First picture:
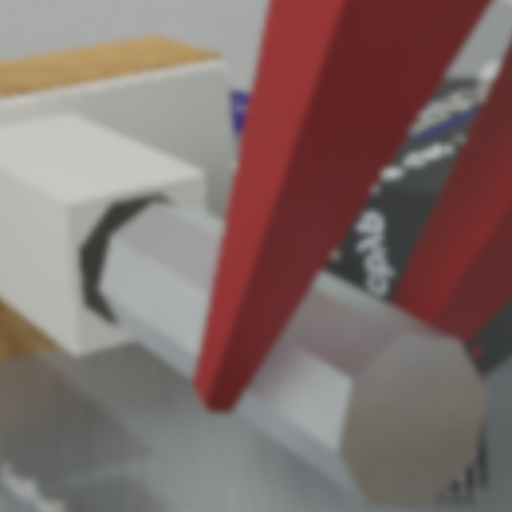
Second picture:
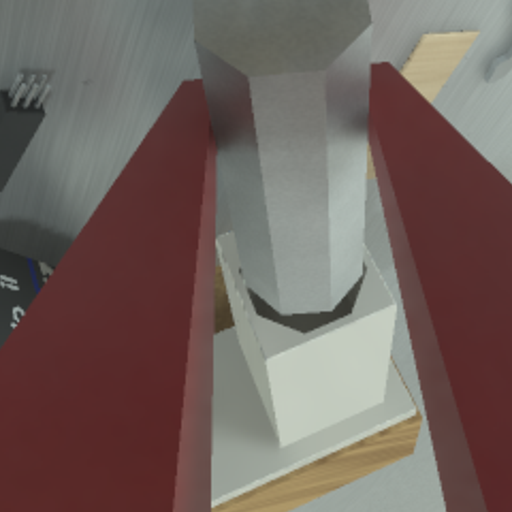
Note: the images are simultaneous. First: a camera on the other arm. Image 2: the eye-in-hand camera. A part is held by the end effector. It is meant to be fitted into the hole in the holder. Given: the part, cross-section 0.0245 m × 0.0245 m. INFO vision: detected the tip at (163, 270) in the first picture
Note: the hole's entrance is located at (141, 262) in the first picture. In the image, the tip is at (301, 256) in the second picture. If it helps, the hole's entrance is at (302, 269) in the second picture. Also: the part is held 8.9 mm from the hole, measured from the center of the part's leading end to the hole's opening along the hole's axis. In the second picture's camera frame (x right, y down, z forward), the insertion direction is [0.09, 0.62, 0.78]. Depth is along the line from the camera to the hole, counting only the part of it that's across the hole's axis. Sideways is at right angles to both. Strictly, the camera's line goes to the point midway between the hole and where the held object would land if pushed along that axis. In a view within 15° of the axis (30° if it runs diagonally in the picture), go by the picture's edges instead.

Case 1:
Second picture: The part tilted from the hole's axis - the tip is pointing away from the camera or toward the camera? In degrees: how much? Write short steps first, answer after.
Tip at (301, 256)
50 mm back along its center line: (290, 128)
If it were straight, that would be at (292, 130)
The difference has a component of 2.5 px away from the camera
At about 5.08 px/mm, that's 2.5 / 5.08 = 0.5 mm
Its rear end leans asin(0.5 / 50) = 1° that way, so its tip points toward the camera
=> 1° toward
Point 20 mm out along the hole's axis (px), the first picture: (187, 290)
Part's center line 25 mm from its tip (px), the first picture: (225, 307)
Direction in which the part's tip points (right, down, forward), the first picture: [-0.44, -0.03, 0.90]
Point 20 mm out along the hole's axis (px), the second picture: (300, 229)
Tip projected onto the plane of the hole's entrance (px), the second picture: (302, 273)
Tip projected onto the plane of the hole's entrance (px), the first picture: (143, 258)
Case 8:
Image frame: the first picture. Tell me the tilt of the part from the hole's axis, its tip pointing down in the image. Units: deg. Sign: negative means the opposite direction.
0
